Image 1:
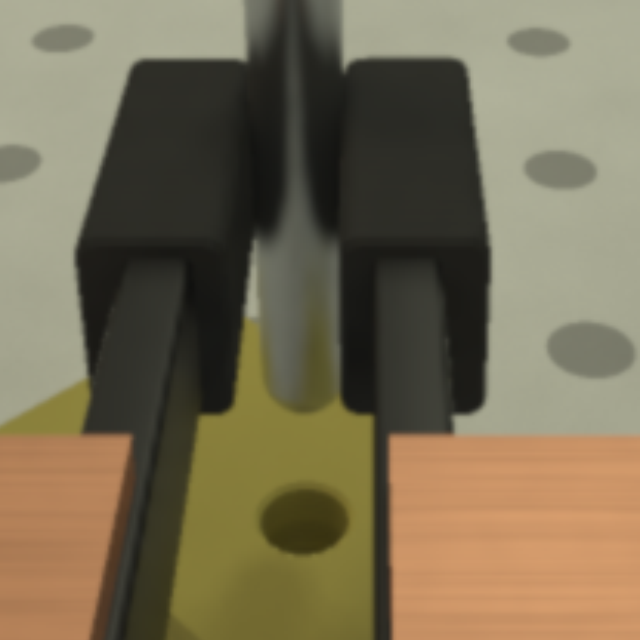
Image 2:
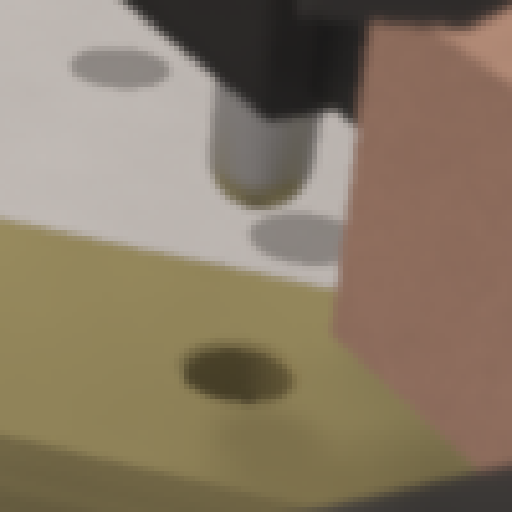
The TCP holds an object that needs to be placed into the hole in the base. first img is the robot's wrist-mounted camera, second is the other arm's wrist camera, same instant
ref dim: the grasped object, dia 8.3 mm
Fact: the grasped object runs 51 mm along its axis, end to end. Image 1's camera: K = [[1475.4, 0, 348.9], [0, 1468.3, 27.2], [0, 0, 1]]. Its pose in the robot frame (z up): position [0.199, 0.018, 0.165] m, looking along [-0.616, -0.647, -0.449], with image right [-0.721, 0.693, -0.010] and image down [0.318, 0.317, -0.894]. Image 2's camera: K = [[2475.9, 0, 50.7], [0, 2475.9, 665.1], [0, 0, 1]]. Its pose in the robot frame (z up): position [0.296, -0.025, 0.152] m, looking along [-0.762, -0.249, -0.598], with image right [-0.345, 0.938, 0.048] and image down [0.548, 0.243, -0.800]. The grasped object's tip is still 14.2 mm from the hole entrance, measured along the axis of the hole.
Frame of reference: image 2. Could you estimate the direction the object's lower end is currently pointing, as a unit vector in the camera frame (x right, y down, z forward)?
[-0.05, 0.80, 0.60]
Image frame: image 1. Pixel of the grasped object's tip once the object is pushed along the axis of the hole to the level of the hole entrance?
(308, 512)
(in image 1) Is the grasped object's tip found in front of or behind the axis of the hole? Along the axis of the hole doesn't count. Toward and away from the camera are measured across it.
Behind
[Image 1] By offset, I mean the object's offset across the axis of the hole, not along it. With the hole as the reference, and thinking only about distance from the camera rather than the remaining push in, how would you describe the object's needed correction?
Closer to the camera
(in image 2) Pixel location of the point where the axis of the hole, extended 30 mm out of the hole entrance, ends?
(278, 11)
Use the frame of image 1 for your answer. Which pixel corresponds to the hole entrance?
(304, 517)
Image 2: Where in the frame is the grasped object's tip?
(256, 203)
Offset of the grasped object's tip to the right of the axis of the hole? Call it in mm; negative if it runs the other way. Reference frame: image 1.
0
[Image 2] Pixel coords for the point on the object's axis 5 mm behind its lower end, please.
(263, 143)
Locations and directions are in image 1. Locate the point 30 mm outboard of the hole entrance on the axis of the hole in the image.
(296, 274)
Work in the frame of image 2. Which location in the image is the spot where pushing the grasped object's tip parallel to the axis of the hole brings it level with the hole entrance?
(239, 365)
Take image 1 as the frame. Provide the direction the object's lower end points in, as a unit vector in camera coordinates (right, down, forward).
[0.01, 0.89, 0.45]
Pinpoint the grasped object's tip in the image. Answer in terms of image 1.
(305, 402)
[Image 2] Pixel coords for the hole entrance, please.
(239, 371)
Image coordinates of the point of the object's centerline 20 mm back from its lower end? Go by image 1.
(300, 231)
